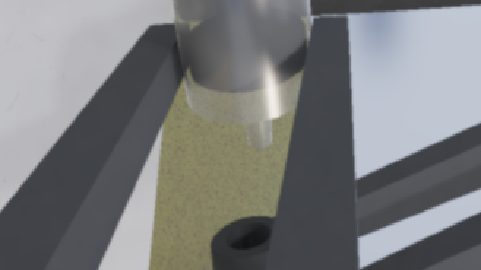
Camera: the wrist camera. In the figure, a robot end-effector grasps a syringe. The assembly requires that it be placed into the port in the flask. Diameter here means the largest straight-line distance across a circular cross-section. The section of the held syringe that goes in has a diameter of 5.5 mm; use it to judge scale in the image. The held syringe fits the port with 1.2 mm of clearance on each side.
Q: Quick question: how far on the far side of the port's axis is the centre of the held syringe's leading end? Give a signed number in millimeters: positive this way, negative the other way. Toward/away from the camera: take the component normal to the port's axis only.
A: 11
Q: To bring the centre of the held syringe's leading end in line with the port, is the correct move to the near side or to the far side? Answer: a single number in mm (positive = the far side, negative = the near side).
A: -11
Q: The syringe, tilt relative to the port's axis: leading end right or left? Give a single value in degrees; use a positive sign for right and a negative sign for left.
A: 2
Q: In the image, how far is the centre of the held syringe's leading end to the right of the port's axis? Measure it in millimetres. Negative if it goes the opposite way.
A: 4
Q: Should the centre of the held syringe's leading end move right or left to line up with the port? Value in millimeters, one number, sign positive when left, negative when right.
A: 4
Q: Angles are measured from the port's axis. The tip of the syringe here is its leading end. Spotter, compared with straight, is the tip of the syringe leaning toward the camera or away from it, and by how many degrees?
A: Away from the camera, 9°
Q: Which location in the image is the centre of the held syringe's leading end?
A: (260, 142)
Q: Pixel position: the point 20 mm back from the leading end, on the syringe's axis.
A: (249, 52)
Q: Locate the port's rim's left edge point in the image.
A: (225, 240)
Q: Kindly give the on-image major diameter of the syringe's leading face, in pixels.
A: 24
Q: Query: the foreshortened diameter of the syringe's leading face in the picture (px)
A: 13
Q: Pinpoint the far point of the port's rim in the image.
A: (247, 223)
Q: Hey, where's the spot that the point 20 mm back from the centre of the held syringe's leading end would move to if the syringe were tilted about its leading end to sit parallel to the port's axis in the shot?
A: (251, 45)
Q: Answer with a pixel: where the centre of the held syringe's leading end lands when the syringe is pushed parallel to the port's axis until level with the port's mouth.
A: (265, 198)
